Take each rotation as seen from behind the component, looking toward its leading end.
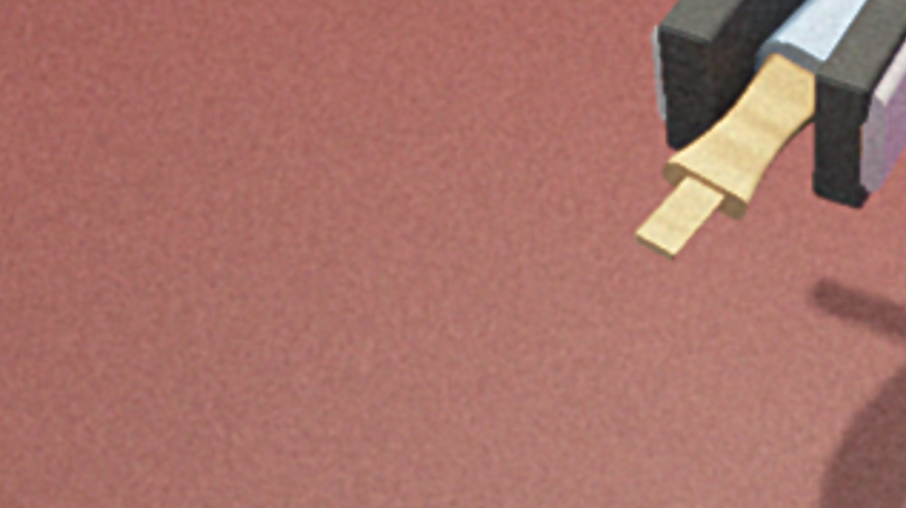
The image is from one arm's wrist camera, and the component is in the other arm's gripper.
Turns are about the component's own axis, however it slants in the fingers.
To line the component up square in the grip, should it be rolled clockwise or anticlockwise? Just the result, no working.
Clockwise
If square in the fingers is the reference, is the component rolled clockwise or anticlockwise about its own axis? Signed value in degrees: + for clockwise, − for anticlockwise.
-14.1
